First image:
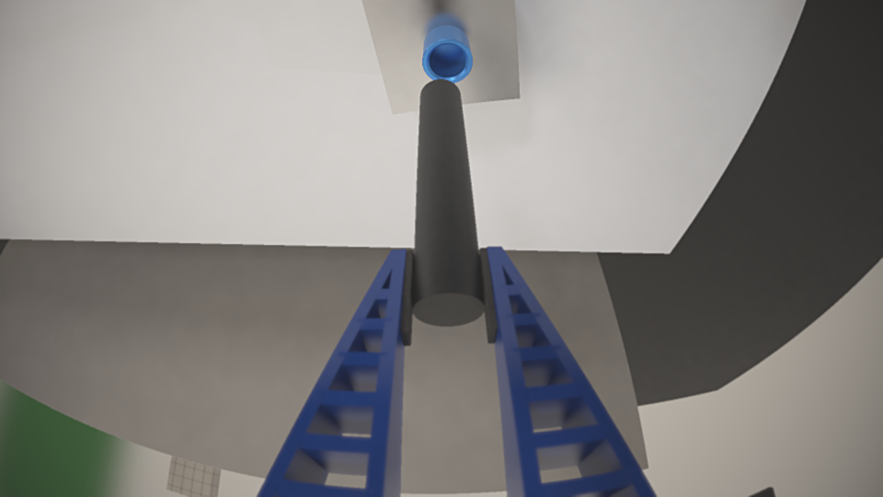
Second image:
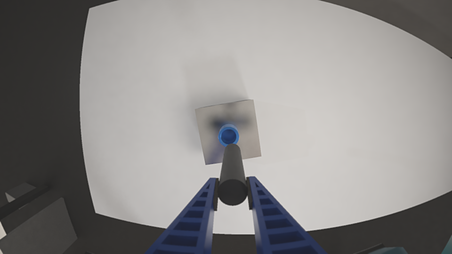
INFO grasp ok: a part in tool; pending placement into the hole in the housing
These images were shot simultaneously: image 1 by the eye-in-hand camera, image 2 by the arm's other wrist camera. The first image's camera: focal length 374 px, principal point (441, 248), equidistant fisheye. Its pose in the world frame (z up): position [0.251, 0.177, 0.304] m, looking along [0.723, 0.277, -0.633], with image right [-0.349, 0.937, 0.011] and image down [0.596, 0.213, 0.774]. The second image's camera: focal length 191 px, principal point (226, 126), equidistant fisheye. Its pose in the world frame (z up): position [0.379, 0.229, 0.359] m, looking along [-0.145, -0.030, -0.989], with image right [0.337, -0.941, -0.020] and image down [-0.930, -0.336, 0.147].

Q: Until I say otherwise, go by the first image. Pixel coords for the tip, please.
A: (440, 96)

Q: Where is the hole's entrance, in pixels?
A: (447, 62)

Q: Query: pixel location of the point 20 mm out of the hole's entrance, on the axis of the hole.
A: (448, 76)

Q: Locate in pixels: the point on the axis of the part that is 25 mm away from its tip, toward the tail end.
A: (441, 127)

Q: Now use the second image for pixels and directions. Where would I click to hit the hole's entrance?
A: (228, 137)

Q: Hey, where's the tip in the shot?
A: (232, 151)

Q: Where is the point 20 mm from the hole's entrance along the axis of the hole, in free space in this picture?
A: (228, 140)

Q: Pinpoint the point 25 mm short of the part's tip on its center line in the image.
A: (232, 157)

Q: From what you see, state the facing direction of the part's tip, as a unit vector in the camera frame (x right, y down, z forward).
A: [0.03, -0.11, 0.99]

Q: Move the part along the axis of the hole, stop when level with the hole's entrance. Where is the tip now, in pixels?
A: (231, 140)

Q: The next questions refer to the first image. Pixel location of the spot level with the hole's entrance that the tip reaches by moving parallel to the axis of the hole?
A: (439, 53)

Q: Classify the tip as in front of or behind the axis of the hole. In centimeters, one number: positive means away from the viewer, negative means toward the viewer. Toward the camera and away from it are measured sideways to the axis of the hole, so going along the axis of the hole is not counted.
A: -0.56

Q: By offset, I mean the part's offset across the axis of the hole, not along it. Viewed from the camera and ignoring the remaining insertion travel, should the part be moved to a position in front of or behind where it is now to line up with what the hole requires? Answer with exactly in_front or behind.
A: behind

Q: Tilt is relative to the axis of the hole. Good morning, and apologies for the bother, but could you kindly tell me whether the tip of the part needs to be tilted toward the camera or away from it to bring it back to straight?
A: Away

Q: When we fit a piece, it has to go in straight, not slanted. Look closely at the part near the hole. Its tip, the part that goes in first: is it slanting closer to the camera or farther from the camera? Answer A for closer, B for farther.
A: A

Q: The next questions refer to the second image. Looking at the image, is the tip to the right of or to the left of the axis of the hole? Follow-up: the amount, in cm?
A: 0.46 cm right
